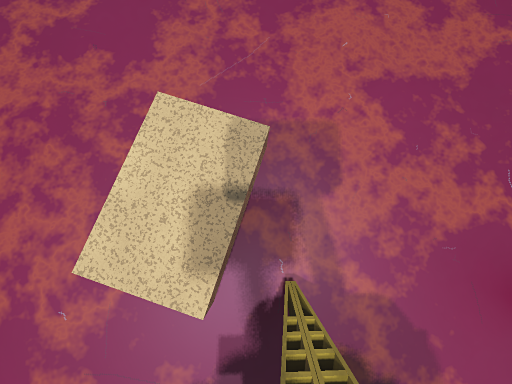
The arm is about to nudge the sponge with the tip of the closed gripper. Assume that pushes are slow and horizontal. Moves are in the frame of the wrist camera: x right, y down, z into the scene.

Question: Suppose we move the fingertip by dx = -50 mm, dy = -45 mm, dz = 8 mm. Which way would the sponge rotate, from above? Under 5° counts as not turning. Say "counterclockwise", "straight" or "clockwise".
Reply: straight
